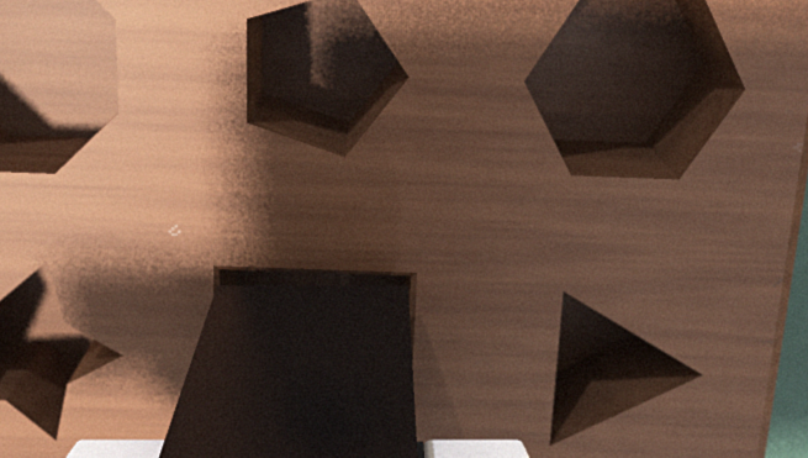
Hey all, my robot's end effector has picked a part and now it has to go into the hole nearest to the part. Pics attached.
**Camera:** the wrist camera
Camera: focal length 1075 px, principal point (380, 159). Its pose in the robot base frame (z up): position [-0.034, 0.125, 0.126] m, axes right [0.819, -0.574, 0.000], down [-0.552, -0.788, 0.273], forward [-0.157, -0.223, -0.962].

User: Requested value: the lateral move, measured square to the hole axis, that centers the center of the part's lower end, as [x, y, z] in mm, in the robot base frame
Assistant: [-0.2, 0.1, 0.0]
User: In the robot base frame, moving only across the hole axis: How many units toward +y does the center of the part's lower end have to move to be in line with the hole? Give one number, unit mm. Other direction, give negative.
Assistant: +0.1
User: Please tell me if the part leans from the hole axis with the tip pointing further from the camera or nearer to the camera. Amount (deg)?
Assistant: Nearer, 3°
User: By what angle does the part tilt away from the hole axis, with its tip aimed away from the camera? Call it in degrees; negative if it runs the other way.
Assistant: -3
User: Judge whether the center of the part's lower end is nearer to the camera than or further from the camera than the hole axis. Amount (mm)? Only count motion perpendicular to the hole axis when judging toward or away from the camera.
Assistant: Nearer, 0.1 mm
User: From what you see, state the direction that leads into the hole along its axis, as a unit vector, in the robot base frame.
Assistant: [0.00, 0.00, -1.00]
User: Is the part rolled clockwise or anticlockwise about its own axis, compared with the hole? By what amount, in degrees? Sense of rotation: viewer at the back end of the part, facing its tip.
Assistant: Anticlockwise, 2°
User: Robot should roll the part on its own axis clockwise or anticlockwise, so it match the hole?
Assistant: clockwise
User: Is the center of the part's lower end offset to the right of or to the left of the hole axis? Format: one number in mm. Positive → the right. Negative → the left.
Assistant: +0.2
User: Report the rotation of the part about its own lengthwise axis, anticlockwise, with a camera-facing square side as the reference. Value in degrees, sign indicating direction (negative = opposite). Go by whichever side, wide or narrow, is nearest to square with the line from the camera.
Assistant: +7
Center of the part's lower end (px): (314, 370)
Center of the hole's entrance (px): (313, 362)
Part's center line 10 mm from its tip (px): (308, 423)
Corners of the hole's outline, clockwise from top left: (218, 271), (411, 277), (403, 448), (219, 442)
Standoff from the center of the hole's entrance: 2.1 mm
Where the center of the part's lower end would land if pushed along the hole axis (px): (315, 361)
